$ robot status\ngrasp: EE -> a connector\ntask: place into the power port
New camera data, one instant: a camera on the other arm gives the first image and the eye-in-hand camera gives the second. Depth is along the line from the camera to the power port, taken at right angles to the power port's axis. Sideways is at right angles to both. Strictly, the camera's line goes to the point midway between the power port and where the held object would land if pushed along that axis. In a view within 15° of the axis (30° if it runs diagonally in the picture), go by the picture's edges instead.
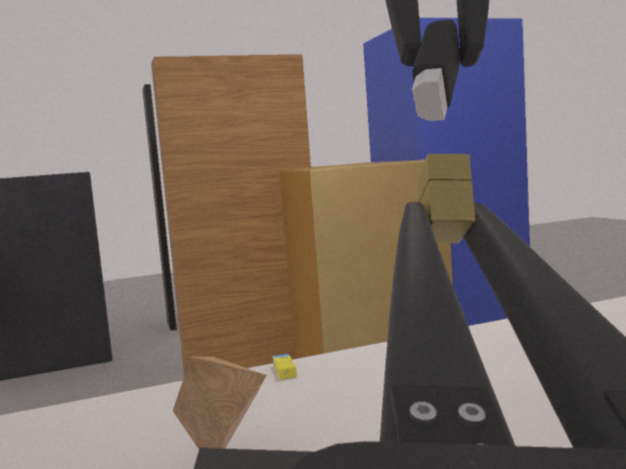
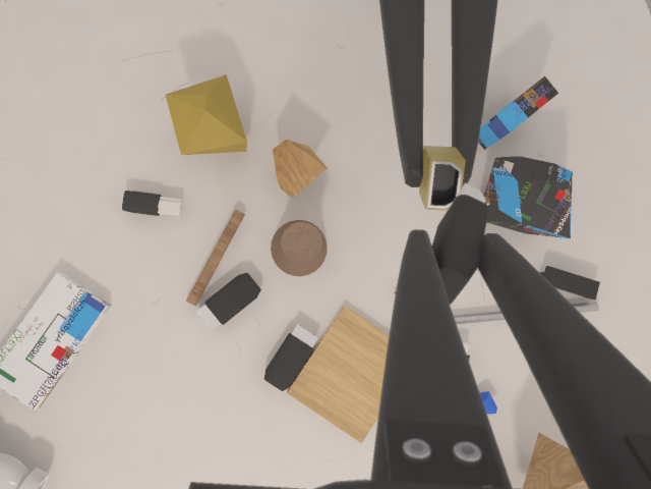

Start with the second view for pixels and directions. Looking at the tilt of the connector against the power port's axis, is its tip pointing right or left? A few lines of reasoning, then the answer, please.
Tip at (466, 205)
30 mm back along its center line: (452, 258)
If it were straight, that would be at (483, 235)
The difference has a component of 38.1 px left
At about 3.15 px/mm, that's 38.1 / 3.15 = 12.1 mm
Its back end leans asin(12.1 / 30) = 24° that way, so its tip points right
=> right

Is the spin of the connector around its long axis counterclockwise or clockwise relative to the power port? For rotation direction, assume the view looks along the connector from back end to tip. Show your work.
Across its tip, its midline runs from (454, 199) to (477, 210)
Matched to the power port, that would run from (452, 202) to (479, 207)
So it's rolled about 19° clockwise
=> clockwise

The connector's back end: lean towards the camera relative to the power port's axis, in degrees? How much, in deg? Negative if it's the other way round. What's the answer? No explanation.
-8

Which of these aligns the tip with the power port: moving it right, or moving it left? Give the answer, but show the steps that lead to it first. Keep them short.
Tip at (466, 205), power port at (445, 185)
Gap along the axis ≈ 26.2 mm
Pushed straight in, it lands at (454, 184)
Its miss has a component of 8.5 px right
Scale that way ≈ 2.53 px/mm
Offset = 8.5 / 2.53 = 3.4 mm
=> left
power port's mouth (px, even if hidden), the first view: (441, 168)
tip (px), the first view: (427, 102)
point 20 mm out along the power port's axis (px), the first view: (438, 118)
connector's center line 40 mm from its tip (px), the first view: (443, 42)
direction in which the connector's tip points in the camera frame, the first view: [-0.29, 0.74, -0.61]
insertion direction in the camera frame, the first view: [-0.02, 0.94, -0.35]
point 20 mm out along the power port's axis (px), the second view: (453, 200)
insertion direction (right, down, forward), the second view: [0.04, -0.37, 0.93]
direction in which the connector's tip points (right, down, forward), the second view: [0.32, -0.62, 0.72]
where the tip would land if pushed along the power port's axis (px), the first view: (431, 167)

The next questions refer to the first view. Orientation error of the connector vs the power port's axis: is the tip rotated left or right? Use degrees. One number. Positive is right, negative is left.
-11

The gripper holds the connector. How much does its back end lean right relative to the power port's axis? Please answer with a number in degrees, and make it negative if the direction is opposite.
+11

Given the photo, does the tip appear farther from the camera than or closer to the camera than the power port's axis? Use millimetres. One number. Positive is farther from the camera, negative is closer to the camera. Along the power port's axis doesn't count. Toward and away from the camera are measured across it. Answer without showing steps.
-1.4

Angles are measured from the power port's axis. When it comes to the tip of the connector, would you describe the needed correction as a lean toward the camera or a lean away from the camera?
Away

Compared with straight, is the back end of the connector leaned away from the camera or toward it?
Away from the camera
